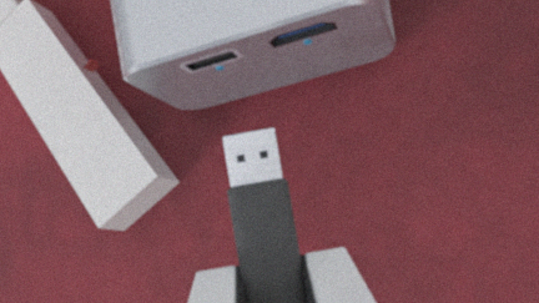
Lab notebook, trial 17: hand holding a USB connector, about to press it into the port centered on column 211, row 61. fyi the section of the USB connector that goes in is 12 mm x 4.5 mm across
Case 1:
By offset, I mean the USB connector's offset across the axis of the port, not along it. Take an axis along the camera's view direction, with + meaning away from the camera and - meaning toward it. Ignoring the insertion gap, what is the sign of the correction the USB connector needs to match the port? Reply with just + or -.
+
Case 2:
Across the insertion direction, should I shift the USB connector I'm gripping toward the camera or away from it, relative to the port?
I should shift it away from the camera.
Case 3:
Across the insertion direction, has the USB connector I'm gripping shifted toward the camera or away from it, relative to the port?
It has shifted toward the camera.
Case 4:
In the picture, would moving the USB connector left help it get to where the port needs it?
Yes
